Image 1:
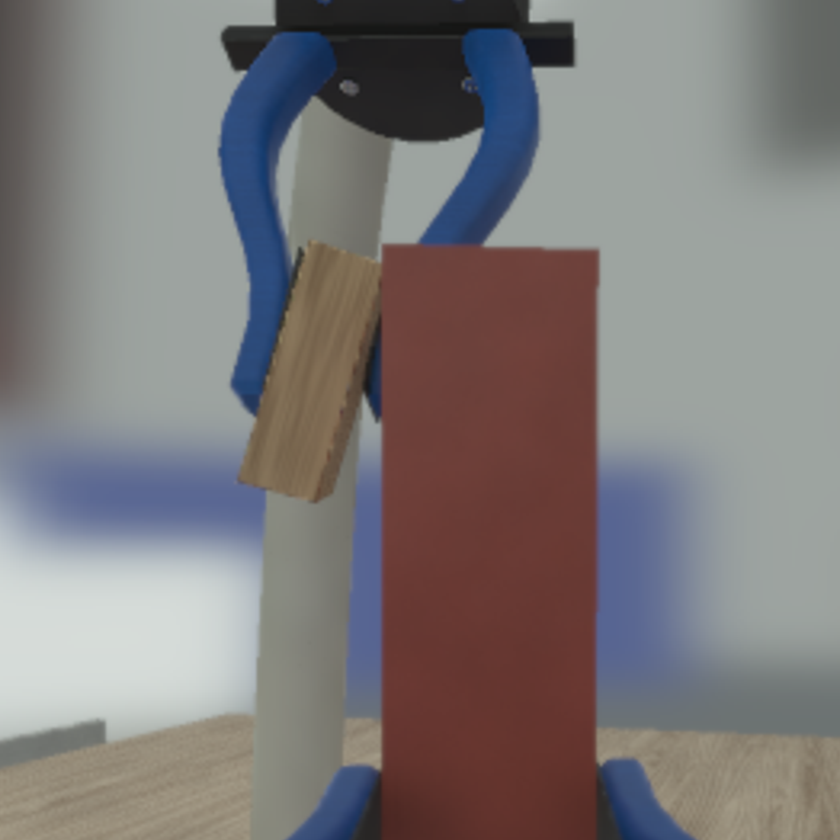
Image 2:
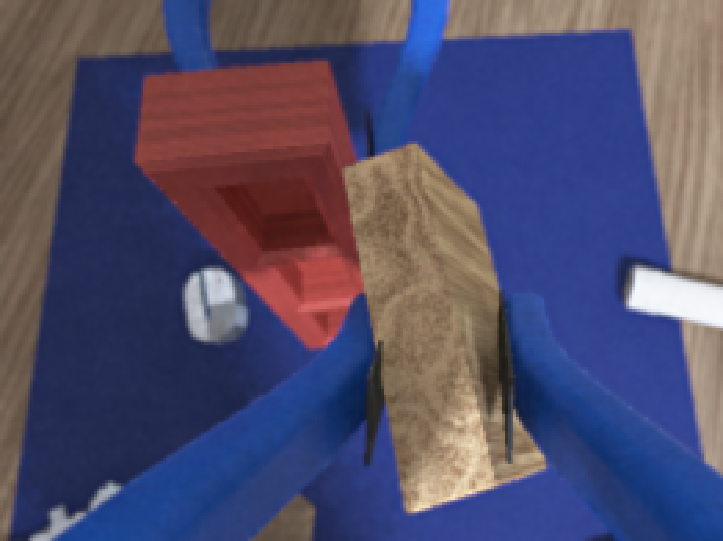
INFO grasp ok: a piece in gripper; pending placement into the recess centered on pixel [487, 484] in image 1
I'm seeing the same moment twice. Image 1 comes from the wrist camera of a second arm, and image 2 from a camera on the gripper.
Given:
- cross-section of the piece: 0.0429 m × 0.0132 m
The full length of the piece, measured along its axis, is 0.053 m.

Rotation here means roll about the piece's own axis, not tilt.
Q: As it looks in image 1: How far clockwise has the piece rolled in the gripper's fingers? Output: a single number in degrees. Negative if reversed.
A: 16
